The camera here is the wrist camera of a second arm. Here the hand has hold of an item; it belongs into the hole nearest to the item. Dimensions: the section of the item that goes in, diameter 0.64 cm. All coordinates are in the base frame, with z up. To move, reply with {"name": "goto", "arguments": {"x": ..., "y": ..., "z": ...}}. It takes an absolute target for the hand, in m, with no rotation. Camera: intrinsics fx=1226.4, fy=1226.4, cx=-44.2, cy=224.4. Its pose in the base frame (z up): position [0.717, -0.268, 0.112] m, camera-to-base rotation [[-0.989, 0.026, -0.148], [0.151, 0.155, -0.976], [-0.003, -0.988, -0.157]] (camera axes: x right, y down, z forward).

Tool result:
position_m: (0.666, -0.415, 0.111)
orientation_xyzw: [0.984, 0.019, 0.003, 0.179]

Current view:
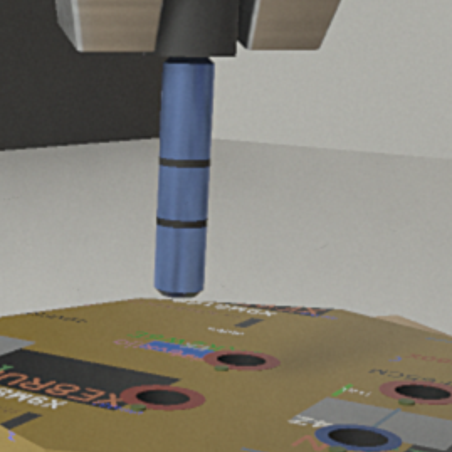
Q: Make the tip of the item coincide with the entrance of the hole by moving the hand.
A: {"name": "goto", "arguments": {"x": 0.667, "y": -0.417, "z": 0.097}}
